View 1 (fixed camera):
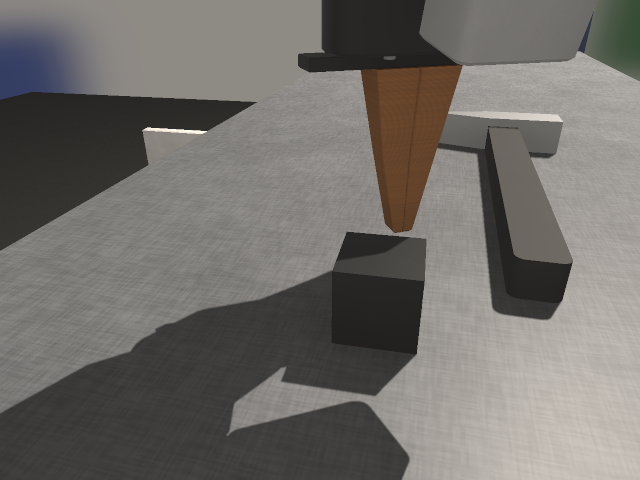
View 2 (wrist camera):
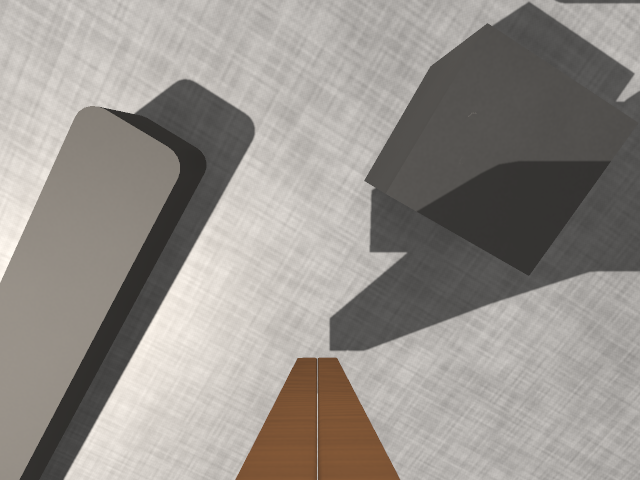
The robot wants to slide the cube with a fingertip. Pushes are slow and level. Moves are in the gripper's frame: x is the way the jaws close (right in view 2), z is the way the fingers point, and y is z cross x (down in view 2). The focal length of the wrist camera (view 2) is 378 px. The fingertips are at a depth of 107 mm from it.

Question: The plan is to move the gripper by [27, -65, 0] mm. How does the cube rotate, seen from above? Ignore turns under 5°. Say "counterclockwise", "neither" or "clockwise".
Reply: clockwise
